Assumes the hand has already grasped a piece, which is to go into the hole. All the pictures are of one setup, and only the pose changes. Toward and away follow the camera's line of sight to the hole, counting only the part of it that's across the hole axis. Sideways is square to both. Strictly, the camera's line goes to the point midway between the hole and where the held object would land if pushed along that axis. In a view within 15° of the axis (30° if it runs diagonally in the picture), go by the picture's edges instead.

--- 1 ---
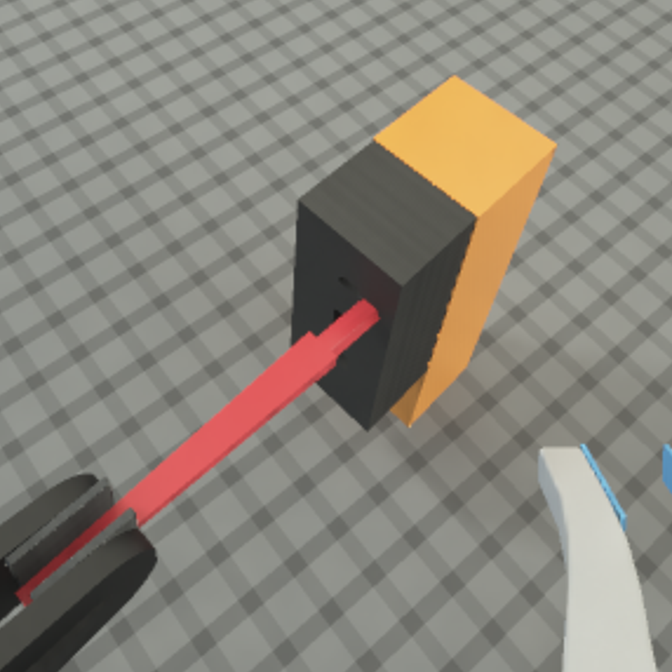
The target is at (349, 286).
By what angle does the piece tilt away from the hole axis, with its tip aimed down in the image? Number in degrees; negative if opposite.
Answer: 1
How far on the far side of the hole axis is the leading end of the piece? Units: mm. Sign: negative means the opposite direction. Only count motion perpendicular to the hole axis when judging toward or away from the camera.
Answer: -0.9
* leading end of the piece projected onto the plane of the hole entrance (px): (370, 306)

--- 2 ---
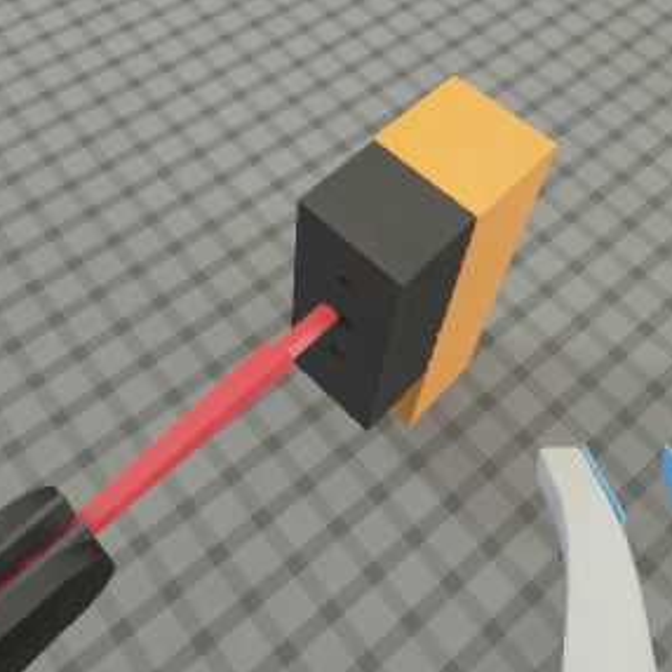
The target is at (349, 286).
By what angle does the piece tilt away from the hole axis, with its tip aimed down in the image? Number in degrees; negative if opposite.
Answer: 0
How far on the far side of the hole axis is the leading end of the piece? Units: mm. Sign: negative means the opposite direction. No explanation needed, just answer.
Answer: 3.6
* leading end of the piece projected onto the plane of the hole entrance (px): (346, 294)

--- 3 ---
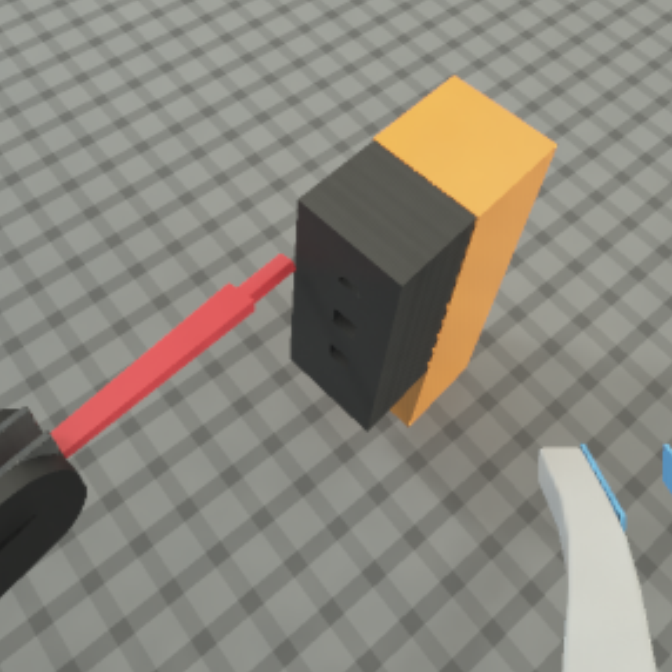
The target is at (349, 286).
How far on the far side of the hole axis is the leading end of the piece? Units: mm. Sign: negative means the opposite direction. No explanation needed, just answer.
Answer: 11.0
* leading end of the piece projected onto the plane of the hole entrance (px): (292, 255)

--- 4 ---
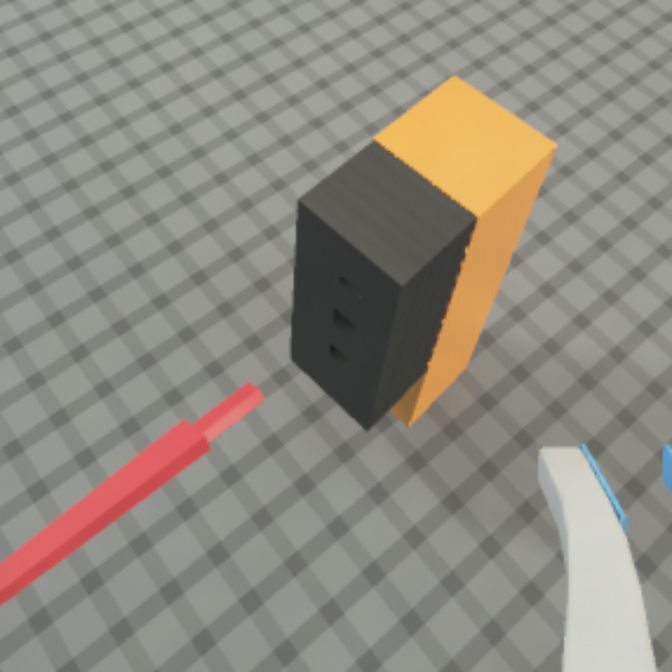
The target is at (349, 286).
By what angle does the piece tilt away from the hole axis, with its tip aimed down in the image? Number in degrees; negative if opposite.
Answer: 4
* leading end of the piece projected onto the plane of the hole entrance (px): (357, 298)

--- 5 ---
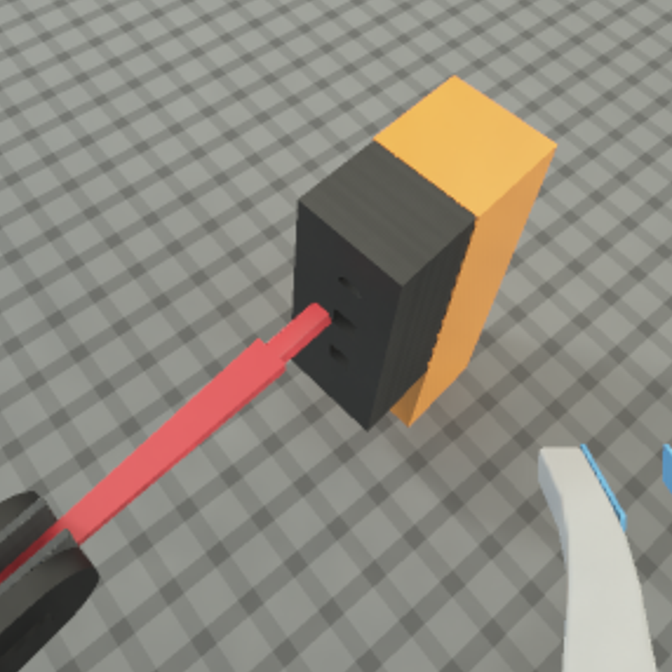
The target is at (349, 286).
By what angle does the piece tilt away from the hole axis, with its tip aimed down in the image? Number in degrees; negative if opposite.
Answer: 0
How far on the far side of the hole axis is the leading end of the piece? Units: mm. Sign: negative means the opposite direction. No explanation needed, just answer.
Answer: 0.0
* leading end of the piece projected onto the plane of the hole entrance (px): (349, 286)

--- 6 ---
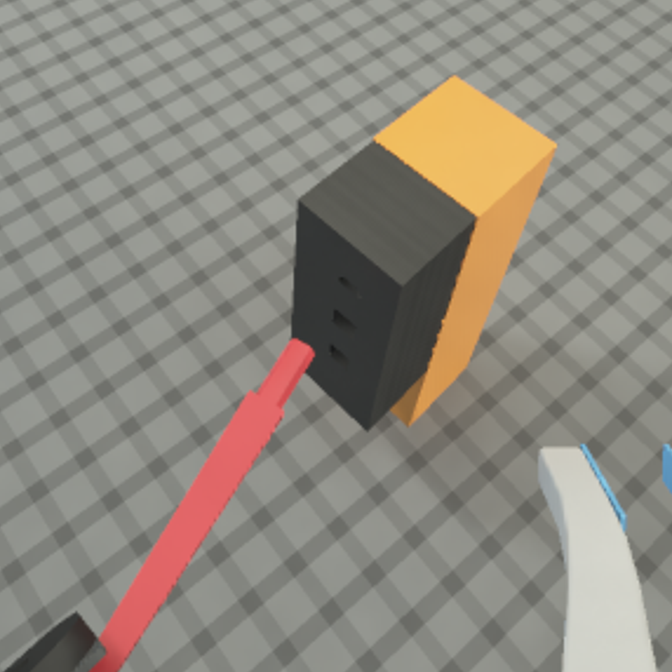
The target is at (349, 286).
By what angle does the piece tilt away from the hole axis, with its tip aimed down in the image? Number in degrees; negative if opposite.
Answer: -15
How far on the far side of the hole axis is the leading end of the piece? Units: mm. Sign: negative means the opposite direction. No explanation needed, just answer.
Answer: -0.8
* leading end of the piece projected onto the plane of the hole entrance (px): (359, 294)

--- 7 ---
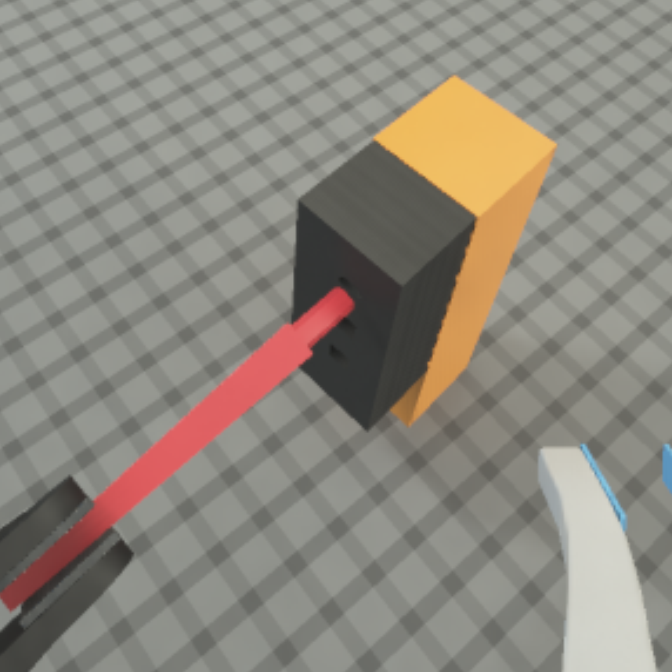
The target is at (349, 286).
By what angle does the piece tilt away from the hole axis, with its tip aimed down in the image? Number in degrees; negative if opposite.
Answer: 0
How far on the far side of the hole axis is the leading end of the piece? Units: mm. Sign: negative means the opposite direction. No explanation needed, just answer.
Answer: -0.4
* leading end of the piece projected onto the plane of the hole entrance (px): (354, 290)

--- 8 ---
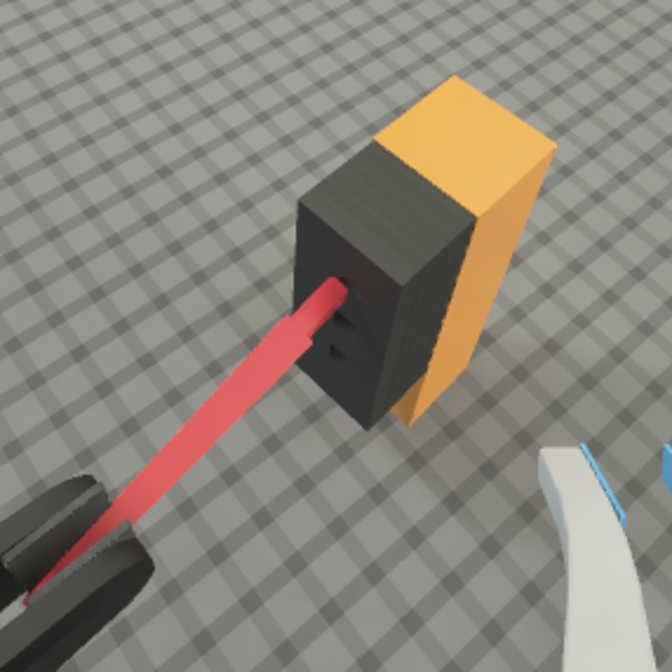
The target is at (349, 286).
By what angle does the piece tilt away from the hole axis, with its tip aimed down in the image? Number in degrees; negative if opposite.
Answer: -5
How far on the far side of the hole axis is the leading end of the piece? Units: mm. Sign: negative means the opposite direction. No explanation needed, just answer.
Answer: 2.1
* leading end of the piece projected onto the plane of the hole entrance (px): (341, 284)
